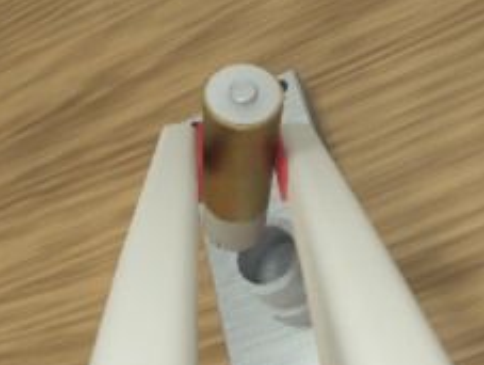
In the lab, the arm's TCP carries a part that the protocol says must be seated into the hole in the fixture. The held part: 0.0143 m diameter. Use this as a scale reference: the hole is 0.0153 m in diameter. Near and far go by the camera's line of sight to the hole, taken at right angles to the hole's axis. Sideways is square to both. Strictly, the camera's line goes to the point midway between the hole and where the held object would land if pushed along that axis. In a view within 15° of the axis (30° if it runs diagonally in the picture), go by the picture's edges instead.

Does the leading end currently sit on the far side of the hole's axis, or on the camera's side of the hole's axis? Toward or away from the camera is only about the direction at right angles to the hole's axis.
far side
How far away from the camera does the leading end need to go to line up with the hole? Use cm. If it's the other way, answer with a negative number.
-0.28
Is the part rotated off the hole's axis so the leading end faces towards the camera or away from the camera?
away
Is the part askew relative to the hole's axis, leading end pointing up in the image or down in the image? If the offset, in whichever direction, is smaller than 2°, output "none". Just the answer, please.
down
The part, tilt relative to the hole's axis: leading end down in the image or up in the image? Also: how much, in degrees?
21.5° down
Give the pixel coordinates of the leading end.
(233, 224)
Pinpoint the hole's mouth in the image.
(265, 254)
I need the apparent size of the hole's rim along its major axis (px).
63
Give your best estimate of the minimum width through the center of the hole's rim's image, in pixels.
53
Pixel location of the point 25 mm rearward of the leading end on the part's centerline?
(238, 167)
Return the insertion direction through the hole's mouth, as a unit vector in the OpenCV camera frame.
[0.48, 0.52, 0.71]
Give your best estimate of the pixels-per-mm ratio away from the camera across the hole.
3.5
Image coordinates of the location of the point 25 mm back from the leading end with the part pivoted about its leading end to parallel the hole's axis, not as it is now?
(179, 179)
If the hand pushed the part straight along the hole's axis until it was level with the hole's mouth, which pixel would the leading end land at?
(260, 245)
